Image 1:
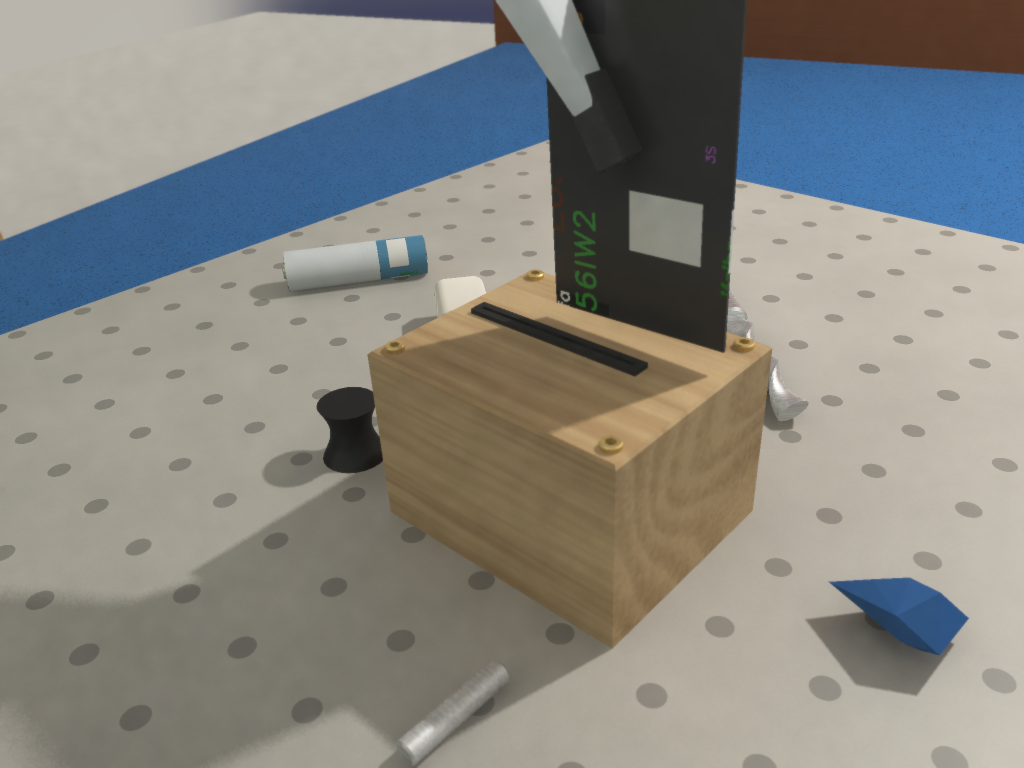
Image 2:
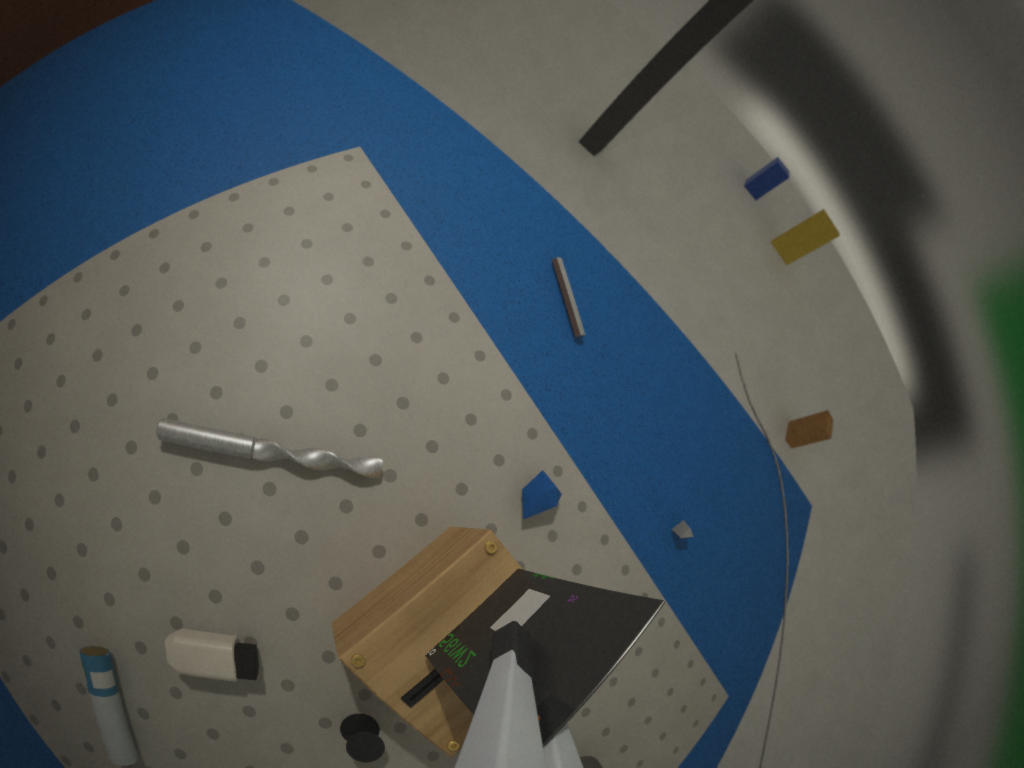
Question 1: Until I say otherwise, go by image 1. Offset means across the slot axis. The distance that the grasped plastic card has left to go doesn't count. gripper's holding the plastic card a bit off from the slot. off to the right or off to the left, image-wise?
to the right

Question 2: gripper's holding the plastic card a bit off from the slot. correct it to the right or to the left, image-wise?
to the left

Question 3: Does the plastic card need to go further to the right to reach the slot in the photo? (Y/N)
N

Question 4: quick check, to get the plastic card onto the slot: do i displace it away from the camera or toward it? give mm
away from the camera, 1.3 mm

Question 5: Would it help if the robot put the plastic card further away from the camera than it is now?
Yes

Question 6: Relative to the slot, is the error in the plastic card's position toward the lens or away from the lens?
Toward the lens
